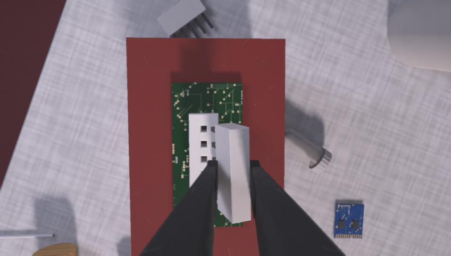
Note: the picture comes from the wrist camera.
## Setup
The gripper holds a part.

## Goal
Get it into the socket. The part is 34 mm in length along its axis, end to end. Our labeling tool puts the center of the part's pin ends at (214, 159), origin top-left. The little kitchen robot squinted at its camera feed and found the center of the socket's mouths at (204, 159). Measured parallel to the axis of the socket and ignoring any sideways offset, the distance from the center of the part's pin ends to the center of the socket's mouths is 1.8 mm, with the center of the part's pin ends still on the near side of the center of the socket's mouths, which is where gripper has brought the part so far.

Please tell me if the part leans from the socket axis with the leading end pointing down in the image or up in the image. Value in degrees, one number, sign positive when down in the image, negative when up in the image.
-3
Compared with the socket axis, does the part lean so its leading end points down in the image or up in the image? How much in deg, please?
Up, 3°
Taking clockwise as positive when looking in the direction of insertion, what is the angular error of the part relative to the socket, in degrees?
-2°
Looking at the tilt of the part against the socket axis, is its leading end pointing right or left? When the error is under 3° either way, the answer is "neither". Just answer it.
Left
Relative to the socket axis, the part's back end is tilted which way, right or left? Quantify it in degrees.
Right, 18°
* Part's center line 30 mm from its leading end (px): (236, 173)
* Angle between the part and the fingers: 22°
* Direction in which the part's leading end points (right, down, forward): [-0.36, -0.12, 0.92]
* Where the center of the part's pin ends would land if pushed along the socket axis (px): (214, 158)
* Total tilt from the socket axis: 18°
